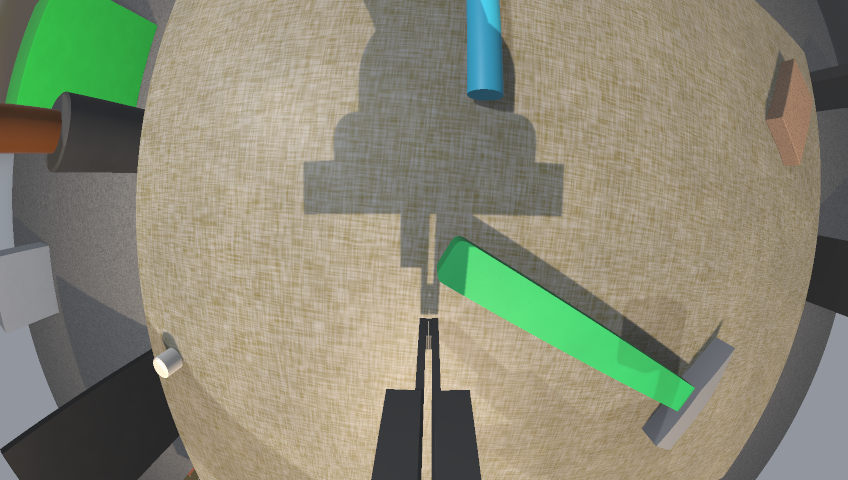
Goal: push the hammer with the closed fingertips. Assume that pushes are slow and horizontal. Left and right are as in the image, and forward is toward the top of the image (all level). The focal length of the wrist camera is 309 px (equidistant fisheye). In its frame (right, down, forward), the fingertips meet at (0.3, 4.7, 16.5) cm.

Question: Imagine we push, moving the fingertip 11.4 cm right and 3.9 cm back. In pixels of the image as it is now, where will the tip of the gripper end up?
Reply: (601, 370)

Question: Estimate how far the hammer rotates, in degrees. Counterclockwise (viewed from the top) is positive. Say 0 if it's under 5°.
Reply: 0

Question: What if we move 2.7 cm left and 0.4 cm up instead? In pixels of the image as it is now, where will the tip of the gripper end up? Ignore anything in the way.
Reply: (378, 326)

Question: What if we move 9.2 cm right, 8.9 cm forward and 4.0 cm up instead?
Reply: (637, 159)

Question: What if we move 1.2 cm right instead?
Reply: (451, 325)

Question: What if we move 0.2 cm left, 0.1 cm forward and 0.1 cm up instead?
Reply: (425, 324)

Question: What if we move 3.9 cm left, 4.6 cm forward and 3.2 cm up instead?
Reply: (336, 253)
